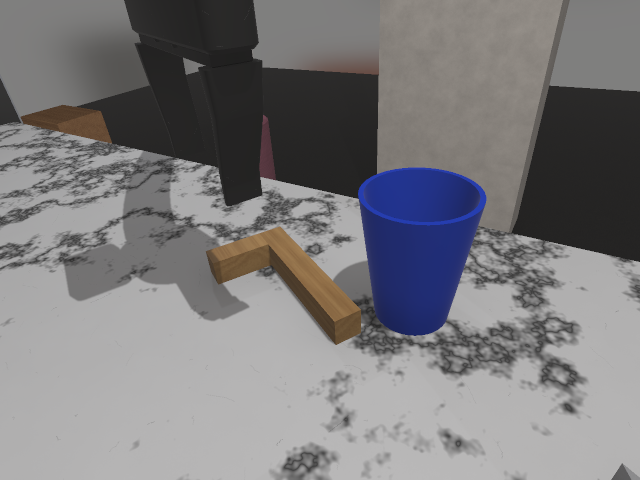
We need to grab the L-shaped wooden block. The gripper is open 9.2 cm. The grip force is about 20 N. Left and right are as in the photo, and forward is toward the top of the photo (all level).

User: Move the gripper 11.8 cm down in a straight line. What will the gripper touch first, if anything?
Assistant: The L-shaped wooden block
